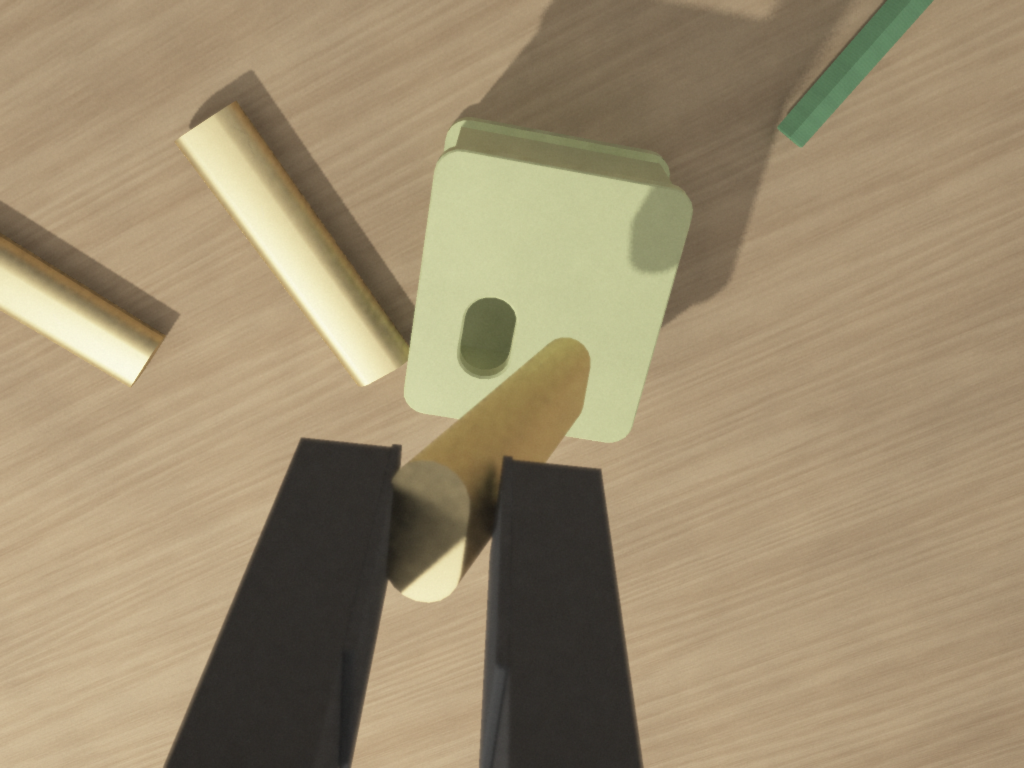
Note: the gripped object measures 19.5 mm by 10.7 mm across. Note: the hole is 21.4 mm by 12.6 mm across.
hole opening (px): x=487, y=338
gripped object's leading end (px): x=562, y=381
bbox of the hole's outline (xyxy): [459, 298, 516, 377]
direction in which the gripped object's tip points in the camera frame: [0.27, -0.24, 0.93]
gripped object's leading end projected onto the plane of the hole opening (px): x=557, y=328
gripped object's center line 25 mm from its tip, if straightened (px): x=568, y=442
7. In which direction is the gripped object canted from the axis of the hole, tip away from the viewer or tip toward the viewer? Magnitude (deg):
away, 13°
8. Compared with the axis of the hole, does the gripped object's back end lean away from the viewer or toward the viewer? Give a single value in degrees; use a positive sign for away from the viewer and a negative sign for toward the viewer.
-13
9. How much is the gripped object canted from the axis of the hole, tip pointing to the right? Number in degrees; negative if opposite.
15
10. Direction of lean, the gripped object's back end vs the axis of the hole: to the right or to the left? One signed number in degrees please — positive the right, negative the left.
-15
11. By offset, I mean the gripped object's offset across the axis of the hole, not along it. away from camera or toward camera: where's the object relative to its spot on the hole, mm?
toward camera, 2.6 mm
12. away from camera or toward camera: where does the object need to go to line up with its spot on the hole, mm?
away from camera, 2.6 mm
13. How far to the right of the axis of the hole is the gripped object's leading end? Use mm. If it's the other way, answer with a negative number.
17.0
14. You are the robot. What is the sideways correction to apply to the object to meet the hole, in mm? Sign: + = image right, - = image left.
-17.0 mm
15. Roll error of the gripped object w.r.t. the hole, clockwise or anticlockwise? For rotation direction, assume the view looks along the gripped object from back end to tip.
anticlockwise
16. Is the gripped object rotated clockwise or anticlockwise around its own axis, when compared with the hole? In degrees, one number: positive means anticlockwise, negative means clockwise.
3
